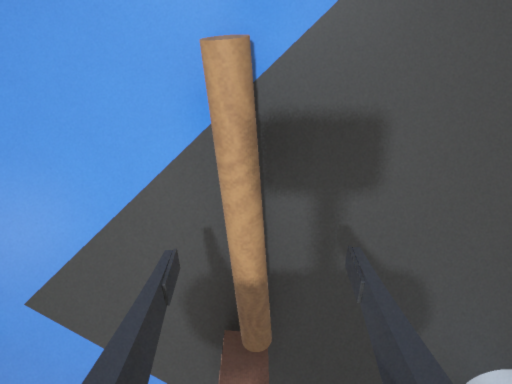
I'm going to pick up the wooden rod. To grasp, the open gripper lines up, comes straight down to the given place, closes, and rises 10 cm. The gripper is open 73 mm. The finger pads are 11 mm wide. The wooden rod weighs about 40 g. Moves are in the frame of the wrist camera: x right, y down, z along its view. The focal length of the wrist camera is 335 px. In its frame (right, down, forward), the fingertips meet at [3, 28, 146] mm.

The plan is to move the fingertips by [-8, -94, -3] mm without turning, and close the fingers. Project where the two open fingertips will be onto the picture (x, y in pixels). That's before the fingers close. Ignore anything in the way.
[158, 39] and [328, 35]

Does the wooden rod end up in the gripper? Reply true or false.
true

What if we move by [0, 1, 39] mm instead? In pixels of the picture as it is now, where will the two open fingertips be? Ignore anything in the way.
[195, 246] and [327, 244]

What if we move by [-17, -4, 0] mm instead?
[140, 248] and [307, 245]
